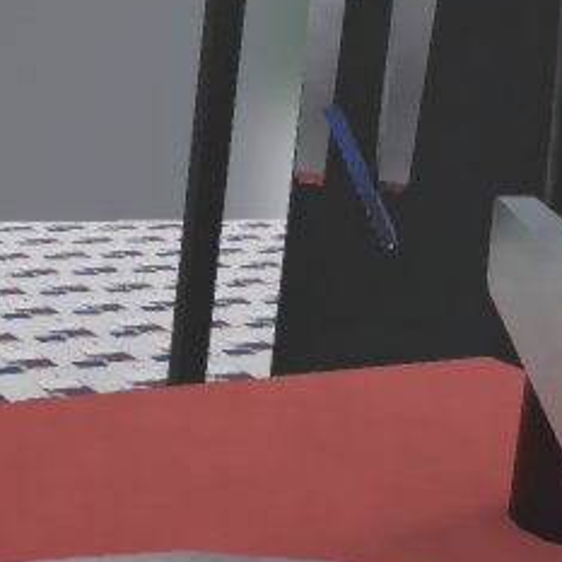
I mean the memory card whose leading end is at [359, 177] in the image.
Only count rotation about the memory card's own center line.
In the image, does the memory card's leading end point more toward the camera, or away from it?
Toward

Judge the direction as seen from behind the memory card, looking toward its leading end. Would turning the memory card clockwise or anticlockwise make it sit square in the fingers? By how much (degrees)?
Anticlockwise, 30°

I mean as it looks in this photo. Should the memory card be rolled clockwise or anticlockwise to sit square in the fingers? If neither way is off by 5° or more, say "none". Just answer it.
Clockwise

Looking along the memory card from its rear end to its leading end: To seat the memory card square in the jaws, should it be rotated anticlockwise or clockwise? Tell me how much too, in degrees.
Anticlockwise, 30°
